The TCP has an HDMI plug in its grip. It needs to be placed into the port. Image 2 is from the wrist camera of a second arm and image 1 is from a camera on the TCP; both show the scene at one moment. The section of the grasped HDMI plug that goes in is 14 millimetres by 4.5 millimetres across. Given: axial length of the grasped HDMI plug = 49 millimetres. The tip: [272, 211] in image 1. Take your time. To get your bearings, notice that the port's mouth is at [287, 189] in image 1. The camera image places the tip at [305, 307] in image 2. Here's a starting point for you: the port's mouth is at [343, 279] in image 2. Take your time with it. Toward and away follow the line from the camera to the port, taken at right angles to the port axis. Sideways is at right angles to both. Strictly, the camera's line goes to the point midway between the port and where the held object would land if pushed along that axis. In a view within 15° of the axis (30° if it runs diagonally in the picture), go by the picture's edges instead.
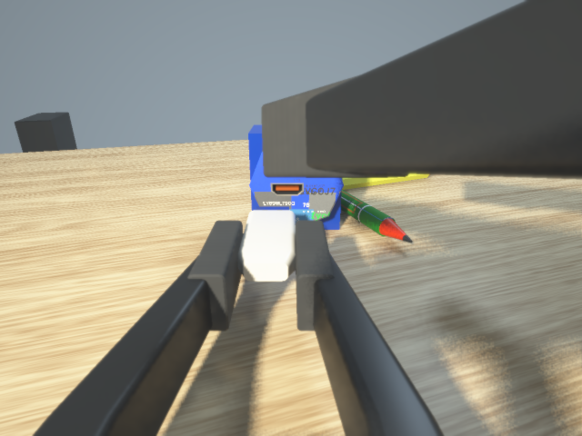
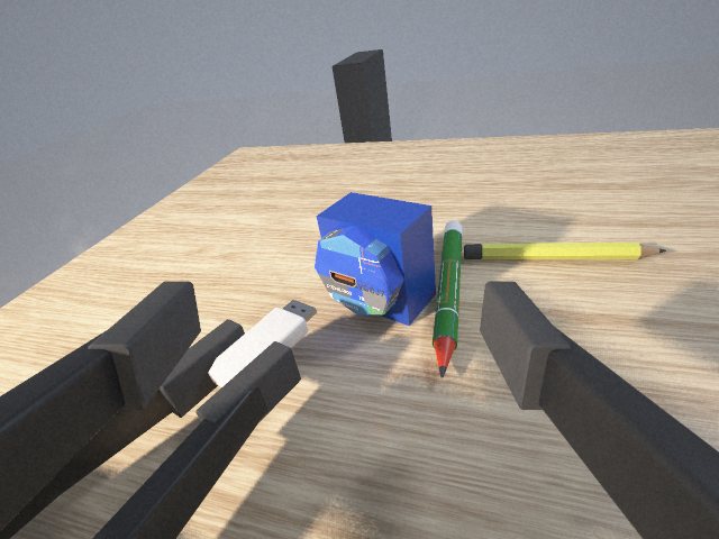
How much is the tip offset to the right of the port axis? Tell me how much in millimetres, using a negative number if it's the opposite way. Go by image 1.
-5.7
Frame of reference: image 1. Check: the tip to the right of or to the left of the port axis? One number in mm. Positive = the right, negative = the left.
-5.7
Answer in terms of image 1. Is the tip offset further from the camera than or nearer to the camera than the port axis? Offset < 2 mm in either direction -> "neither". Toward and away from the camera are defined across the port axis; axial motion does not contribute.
Further
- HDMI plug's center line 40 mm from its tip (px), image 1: [267, 257]
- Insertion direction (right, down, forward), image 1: [0.00, -0.39, 0.92]
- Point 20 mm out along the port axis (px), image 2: [315, 303]
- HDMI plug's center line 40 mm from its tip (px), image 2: [239, 367]
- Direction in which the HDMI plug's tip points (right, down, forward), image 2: [0.57, -0.55, 0.61]
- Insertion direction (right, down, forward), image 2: [0.57, -0.54, 0.62]
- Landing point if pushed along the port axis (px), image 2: [334, 281]
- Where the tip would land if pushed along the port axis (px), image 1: [274, 195]
